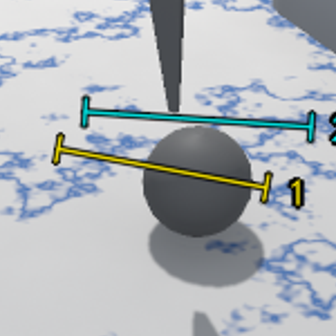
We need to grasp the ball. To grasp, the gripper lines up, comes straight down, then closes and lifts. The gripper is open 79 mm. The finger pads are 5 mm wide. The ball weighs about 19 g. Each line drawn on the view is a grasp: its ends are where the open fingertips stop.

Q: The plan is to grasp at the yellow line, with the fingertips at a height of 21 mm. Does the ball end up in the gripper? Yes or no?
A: Yes
